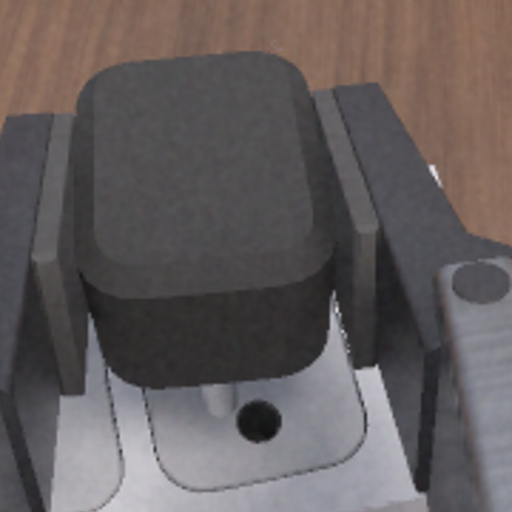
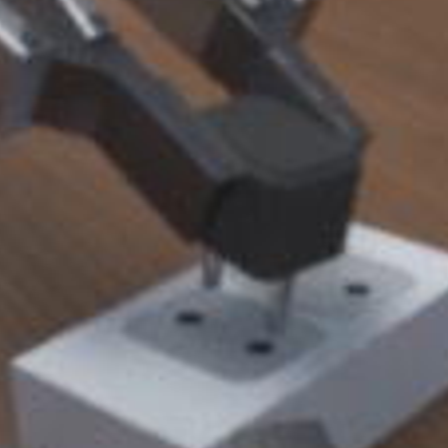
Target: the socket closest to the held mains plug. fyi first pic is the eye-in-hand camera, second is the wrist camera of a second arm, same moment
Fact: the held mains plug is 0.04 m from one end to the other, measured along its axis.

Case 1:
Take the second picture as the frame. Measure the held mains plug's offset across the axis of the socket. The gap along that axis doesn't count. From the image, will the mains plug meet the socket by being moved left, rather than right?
Yes
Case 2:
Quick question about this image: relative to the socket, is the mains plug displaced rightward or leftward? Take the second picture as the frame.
It's displaced rightward.
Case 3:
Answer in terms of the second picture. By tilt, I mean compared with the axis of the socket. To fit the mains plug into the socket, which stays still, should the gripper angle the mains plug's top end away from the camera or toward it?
Angle the top end 5 degrees away from the camera.
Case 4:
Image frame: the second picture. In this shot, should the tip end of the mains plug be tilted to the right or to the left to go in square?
It should be tilted to the right.
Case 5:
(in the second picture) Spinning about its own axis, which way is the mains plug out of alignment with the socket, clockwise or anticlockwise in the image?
It's out clockwise.
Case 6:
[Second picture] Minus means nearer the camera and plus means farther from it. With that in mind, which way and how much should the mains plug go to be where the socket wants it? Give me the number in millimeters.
-1.8 mm
